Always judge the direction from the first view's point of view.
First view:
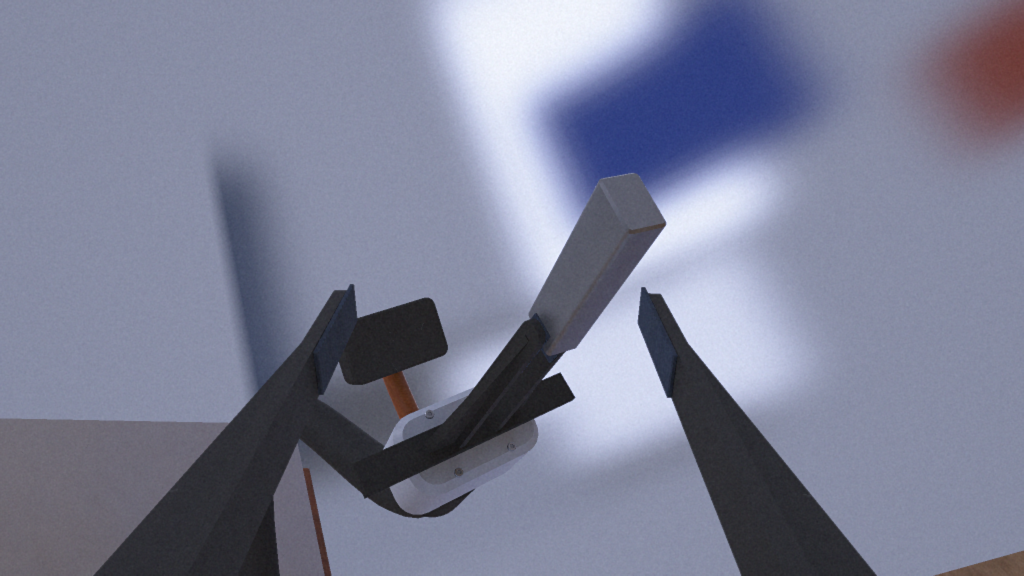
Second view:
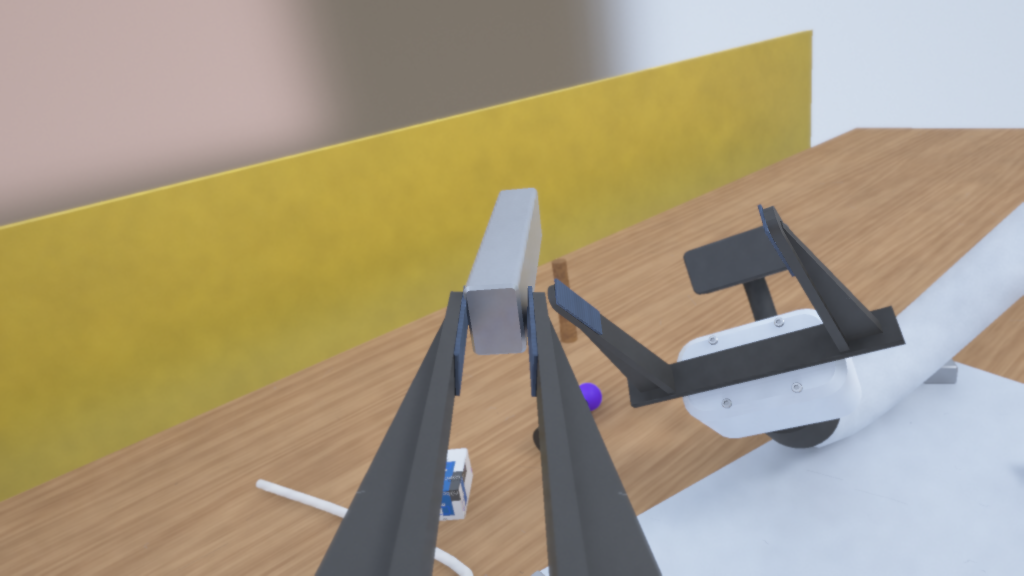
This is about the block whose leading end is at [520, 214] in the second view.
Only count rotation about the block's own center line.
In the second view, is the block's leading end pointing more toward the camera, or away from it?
Away
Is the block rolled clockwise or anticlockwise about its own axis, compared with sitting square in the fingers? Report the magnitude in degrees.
8 deg clockwise
